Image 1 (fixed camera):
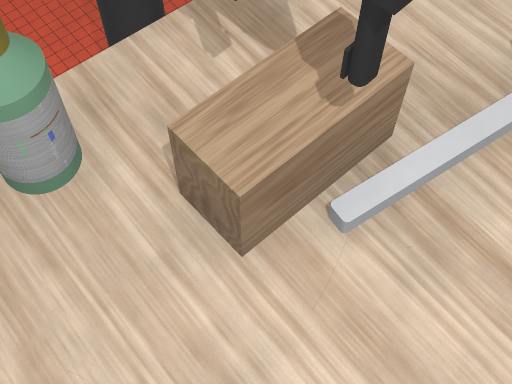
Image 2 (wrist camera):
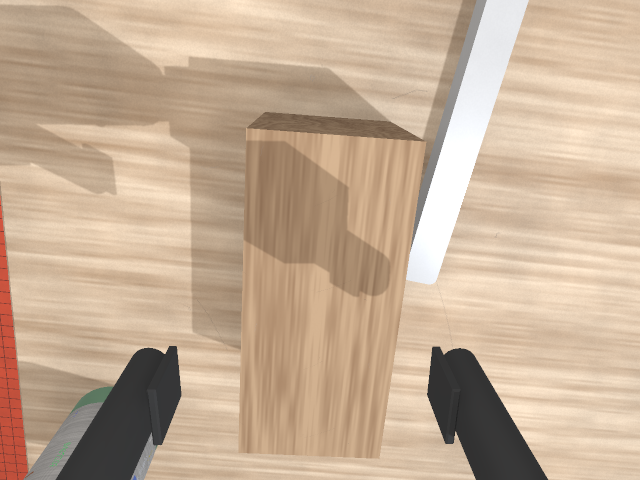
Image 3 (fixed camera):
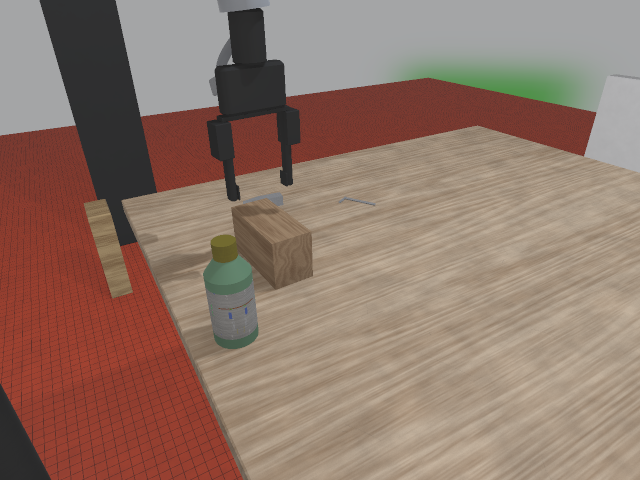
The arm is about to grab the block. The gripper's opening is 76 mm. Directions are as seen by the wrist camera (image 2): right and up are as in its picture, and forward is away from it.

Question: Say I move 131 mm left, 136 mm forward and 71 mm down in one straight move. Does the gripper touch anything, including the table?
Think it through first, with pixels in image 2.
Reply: Path of the gripper's tip: (305, 370) to (91, 426)
Height above the table: 121 mm to 13 mm
After 84 mm, a finger hits the block at (275, 419).
Answer: Yes
